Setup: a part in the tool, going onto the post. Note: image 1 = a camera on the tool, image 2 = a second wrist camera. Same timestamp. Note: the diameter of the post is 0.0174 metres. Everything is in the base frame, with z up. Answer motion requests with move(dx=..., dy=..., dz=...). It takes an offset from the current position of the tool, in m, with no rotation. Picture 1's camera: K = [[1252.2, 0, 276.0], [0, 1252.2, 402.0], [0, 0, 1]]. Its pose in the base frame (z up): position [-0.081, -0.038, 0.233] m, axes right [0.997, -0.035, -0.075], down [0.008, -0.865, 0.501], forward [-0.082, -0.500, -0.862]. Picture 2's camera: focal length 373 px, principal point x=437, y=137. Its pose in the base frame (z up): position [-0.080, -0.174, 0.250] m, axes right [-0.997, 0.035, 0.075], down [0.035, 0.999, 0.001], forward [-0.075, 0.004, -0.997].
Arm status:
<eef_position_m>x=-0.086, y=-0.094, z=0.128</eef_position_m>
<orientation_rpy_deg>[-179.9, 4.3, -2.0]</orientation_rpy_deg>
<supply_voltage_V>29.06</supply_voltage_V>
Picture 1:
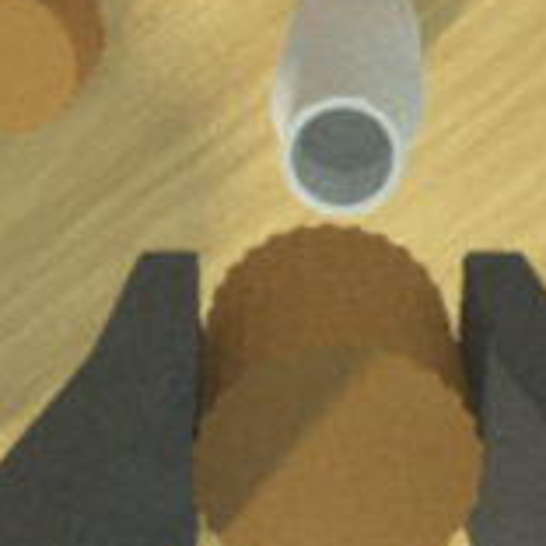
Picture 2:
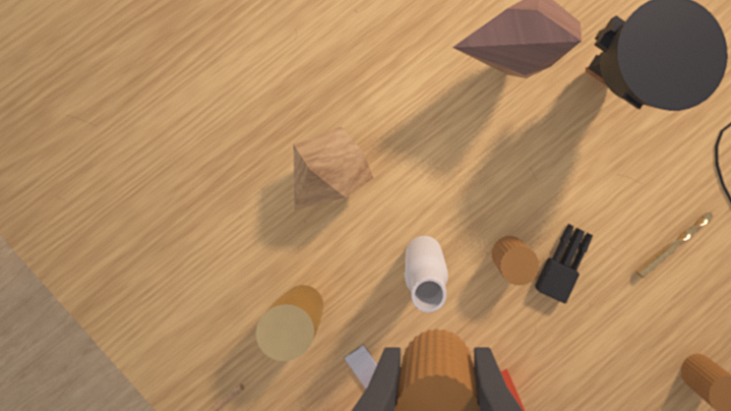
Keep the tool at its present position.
move(dx=0.000, dy=0.000, dz=0.000)
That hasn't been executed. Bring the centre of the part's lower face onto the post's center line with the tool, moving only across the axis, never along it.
move(dx=0.000, dy=-0.001, dz=0.000)
